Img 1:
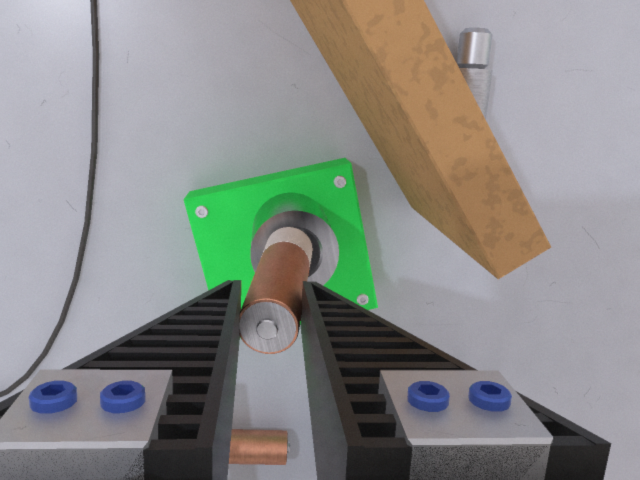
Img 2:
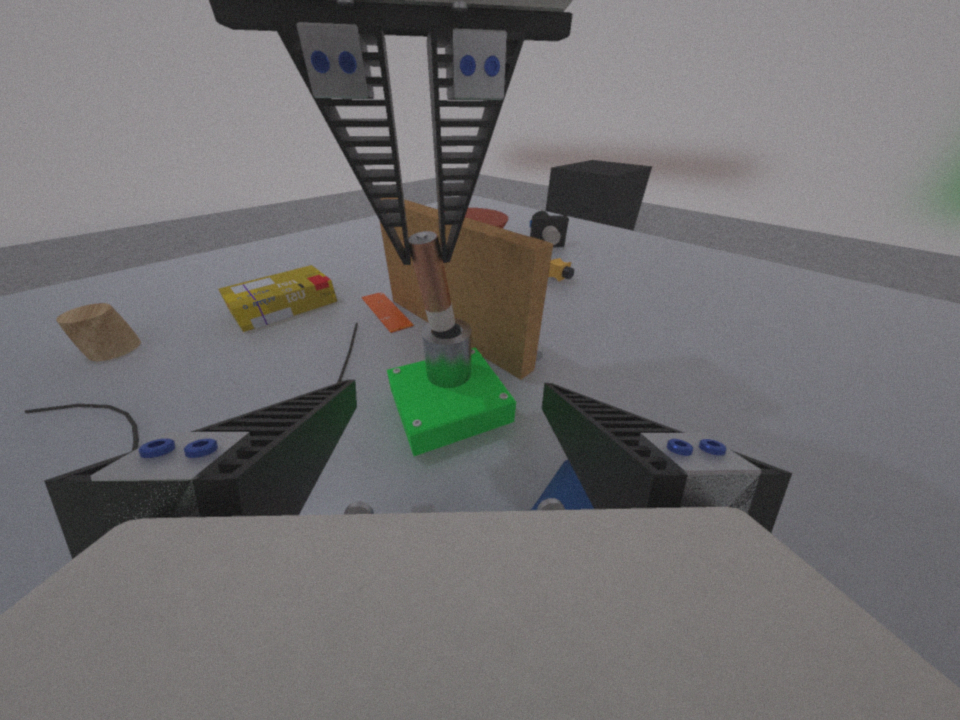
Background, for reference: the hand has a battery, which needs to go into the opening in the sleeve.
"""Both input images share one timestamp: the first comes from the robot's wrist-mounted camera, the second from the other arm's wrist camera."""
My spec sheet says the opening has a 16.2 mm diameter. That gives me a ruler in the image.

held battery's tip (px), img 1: x=289, y=248
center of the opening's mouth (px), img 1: x=294, y=254
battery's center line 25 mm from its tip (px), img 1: x=280, y=282
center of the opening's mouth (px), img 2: x=446, y=330
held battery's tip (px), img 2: x=442, y=323
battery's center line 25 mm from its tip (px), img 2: x=433, y=285
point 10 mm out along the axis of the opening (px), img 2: x=445, y=314
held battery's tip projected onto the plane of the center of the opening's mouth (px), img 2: x=442, y=328
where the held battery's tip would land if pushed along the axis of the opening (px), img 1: x=288, y=246
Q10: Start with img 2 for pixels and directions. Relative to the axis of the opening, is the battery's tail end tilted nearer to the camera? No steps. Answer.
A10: yes
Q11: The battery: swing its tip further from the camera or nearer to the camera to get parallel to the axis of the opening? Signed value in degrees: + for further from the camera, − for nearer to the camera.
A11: -6.0
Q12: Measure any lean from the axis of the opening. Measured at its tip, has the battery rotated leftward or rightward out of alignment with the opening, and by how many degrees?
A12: Rightward, 7.3°
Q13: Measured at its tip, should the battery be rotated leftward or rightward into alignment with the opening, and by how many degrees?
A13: Leftward, 7.3°
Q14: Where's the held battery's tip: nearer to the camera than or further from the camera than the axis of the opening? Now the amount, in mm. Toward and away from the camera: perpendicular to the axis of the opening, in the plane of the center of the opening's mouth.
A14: further, 2 mm
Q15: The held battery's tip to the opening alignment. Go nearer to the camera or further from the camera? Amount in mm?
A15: nearer, 2 mm
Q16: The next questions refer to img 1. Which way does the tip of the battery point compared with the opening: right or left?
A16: Right
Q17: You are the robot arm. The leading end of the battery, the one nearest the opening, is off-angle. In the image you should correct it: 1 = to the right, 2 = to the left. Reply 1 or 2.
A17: 2
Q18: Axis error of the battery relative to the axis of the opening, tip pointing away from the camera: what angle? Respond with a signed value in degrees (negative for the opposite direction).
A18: -4.1
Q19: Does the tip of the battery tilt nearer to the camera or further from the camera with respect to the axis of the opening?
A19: nearer
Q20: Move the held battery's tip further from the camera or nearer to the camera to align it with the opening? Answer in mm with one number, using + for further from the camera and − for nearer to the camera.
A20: 3
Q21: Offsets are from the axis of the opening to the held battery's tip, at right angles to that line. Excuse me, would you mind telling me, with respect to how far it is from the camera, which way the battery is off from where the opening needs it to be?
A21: Too near the camera
